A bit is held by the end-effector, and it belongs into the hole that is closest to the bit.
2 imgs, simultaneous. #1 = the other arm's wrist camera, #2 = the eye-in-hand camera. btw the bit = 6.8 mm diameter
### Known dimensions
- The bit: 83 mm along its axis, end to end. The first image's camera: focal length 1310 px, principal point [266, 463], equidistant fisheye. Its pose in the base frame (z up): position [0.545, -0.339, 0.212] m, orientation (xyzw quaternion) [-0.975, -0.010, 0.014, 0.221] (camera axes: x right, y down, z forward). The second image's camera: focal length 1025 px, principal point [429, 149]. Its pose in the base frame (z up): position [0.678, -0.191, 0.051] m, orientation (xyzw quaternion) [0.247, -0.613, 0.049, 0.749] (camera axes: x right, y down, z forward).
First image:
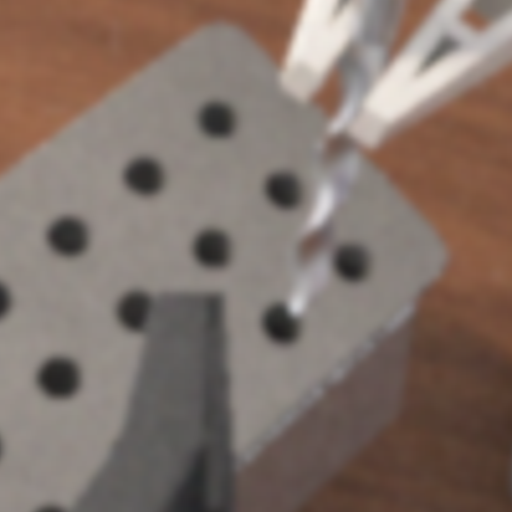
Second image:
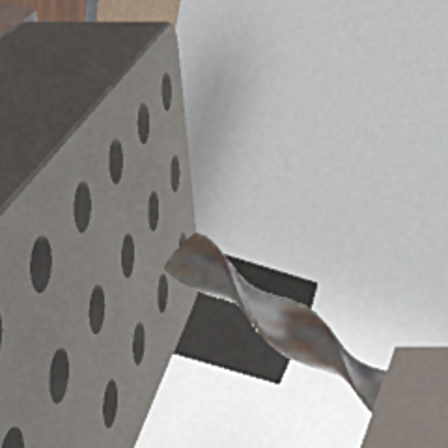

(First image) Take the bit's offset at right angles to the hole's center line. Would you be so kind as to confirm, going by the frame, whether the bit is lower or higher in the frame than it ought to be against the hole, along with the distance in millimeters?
Lower, 2 mm
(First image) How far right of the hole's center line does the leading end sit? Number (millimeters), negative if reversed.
-2
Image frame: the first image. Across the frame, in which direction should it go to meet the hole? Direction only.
right
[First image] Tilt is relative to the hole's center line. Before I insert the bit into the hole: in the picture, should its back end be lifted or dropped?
Dropped
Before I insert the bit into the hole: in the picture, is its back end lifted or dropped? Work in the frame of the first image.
Lifted
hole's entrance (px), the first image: [283, 323]
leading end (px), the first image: [299, 302]
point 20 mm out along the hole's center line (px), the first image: [312, 284]
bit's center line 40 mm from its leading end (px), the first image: [359, 73]
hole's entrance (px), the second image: [41, 263]
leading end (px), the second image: [181, 250]
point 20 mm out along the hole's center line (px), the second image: [194, 263]
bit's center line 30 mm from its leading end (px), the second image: [365, 379]
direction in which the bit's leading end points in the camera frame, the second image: [-0.83, -0.52, 0.22]
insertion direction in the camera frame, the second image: [-1.00, 0.00, 0.00]
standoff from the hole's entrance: 18 mm
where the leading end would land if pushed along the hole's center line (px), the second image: [47, 250]
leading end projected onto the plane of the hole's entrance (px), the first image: [274, 335]
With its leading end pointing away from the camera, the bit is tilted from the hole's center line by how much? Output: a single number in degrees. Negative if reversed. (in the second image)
11
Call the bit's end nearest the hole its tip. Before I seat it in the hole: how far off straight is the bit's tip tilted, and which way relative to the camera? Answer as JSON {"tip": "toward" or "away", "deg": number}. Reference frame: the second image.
{"tip": "away", "deg": 11}
